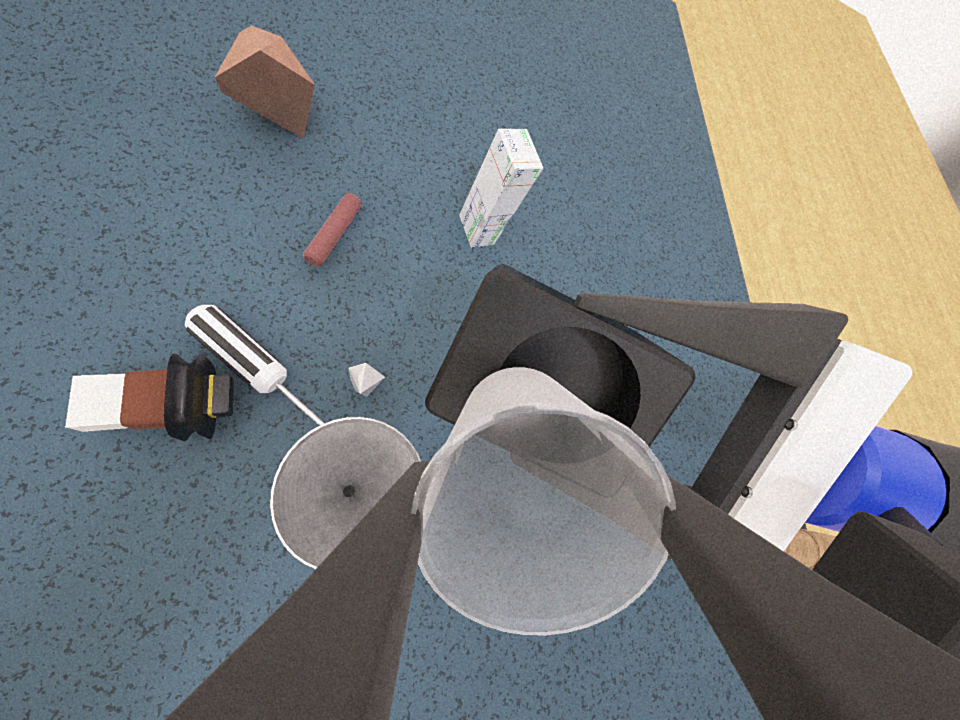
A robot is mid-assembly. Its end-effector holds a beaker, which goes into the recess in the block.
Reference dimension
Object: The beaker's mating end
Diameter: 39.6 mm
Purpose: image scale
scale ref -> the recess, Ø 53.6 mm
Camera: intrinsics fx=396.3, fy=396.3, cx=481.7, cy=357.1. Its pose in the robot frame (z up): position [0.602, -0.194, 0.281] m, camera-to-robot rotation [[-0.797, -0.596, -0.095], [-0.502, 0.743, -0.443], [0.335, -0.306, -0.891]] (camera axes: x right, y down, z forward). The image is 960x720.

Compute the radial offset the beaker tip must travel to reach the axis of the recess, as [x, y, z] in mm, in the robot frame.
[-9.5, -12.6, 11.0]
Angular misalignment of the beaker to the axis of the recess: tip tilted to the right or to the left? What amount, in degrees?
left, 5 deg
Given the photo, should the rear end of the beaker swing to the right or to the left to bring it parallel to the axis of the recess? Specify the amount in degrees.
left, 5 deg
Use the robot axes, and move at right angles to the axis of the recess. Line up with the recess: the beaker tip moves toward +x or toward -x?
-x
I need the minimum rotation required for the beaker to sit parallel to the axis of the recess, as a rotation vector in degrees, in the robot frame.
[-3, 3, -2]
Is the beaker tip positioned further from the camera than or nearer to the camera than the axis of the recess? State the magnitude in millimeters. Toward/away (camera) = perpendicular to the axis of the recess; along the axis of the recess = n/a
further, 4 mm
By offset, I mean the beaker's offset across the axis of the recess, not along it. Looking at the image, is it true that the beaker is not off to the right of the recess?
Yes
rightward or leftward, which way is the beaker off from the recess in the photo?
leftward
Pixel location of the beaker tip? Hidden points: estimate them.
[517, 418]
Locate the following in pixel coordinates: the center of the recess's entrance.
[565, 398]
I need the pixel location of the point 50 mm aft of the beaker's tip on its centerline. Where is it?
[535, 498]
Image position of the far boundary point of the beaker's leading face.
[526, 465]
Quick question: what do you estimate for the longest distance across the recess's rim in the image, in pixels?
147 px
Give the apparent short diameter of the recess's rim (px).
135 px
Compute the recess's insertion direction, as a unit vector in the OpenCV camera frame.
[0.08, -0.26, 0.96]
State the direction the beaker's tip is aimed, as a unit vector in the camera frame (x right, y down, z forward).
[-0.01, -0.25, 0.97]
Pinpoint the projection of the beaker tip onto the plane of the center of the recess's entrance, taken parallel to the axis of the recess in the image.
[517, 416]
